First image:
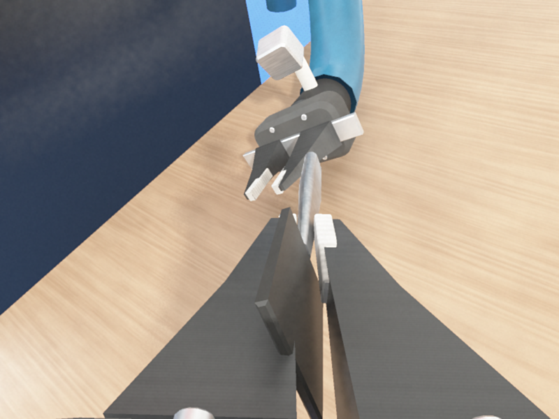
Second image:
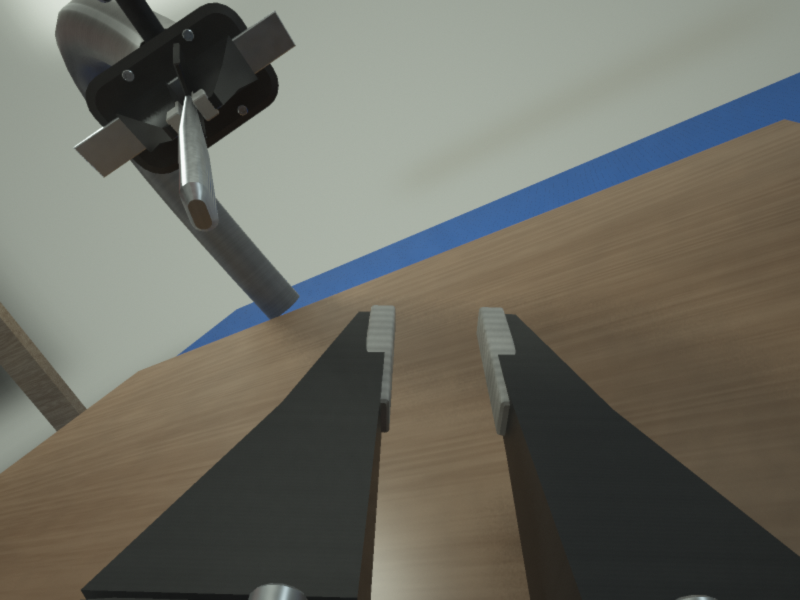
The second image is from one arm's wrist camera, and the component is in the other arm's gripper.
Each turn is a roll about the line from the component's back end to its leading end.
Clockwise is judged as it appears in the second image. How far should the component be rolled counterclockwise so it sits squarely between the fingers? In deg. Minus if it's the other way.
21

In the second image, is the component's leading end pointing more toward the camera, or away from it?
toward
